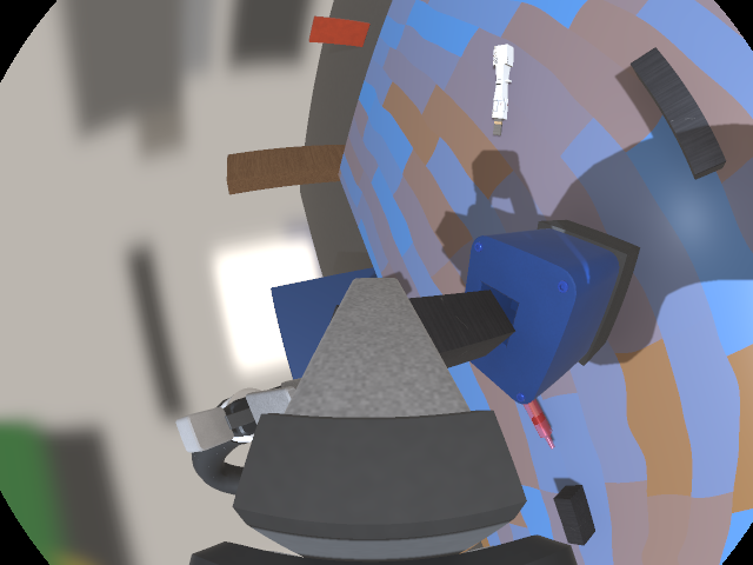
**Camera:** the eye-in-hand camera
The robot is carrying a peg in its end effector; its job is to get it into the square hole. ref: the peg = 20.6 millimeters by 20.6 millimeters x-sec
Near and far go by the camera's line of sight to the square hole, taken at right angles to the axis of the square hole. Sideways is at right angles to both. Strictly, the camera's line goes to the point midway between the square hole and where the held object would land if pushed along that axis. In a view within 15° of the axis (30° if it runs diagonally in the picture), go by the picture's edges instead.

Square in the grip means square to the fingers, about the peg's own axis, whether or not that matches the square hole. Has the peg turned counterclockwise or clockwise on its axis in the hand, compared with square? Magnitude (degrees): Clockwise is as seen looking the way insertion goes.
clockwise, 27.1°
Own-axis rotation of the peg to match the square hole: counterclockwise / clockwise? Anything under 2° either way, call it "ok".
counterclockwise
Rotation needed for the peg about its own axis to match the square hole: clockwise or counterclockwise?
counterclockwise
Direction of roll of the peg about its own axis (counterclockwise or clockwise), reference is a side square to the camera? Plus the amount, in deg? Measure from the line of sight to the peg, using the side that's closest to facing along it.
counterclockwise, 23.5°
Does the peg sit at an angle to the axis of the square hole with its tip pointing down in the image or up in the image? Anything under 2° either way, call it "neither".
down
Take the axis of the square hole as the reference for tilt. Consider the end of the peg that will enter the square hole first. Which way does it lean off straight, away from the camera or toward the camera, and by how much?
Away from the camera, 5.9°
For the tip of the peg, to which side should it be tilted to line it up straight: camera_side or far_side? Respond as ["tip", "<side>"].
["tip", "camera_side"]
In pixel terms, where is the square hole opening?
[493, 314]
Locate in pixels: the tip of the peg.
[488, 323]
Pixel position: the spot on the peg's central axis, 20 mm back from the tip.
[455, 331]
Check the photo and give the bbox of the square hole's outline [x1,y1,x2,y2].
[472, 282, 516, 346]
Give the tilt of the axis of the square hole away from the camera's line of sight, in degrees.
45.5°
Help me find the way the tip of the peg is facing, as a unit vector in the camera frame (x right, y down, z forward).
[0.88, -0.06, 0.47]
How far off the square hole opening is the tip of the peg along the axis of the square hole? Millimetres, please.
3 mm
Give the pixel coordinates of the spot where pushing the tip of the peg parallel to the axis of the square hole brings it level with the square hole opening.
[493, 321]
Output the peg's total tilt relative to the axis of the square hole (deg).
8.6°
